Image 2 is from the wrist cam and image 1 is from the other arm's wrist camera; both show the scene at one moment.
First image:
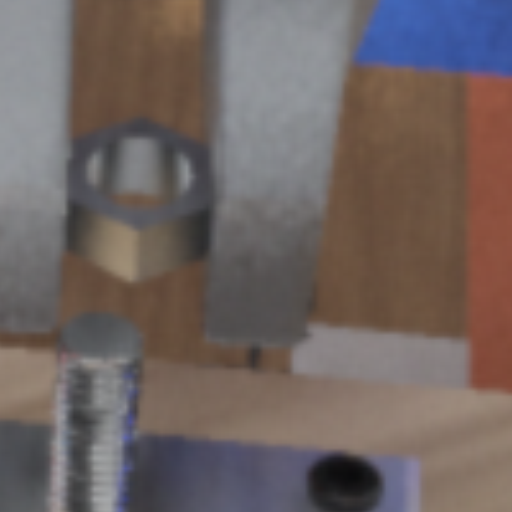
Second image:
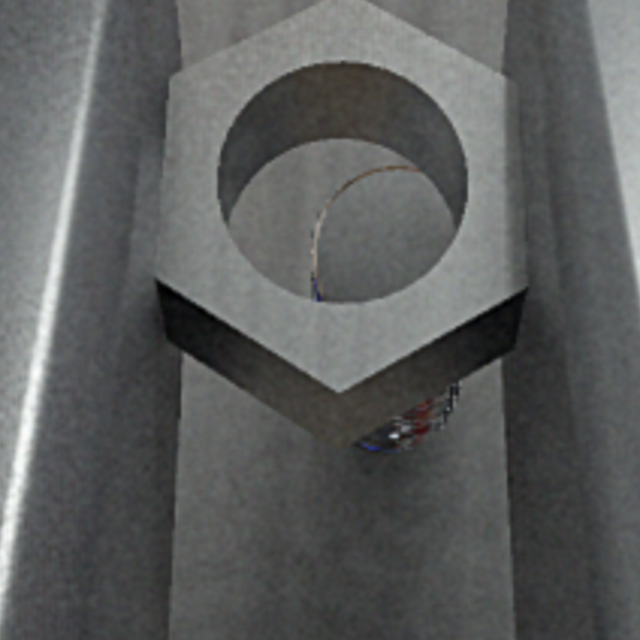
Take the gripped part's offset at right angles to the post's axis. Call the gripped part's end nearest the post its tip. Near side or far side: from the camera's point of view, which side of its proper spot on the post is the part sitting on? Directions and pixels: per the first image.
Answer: Far side

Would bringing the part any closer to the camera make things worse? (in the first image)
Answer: No

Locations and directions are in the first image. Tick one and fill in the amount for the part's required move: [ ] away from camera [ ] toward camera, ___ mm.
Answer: Toward camera, 2.0 mm

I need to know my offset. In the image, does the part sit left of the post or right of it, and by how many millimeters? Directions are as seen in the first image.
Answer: Right of it, 1.8 mm

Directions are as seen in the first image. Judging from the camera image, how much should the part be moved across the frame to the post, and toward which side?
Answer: 1.8 mm toward the left

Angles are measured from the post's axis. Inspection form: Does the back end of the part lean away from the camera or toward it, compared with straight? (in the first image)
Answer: The back end leans 7.2° toward the camera.

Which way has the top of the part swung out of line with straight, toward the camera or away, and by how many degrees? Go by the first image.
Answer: Toward the camera, 7.2°
